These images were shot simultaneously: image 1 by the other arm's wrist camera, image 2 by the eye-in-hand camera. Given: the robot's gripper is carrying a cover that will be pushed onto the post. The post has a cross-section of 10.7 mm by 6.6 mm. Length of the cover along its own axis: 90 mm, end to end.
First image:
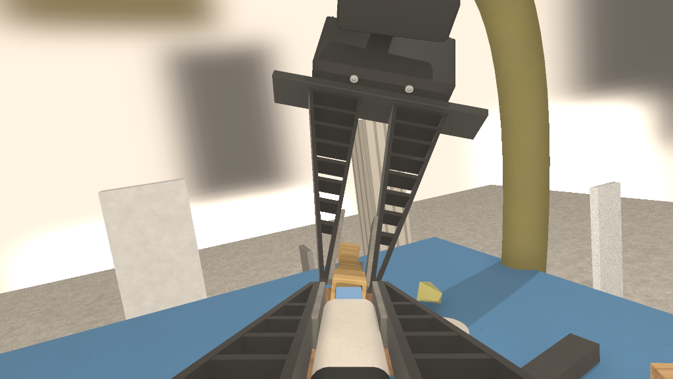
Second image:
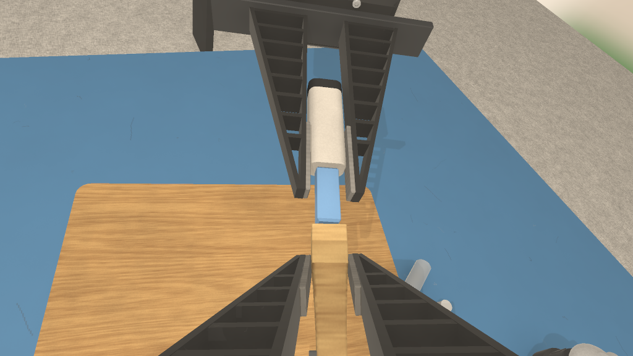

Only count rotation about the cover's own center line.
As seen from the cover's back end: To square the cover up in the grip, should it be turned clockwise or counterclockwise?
Counterclockwise

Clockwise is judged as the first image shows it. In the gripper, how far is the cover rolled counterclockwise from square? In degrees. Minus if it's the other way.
5.0
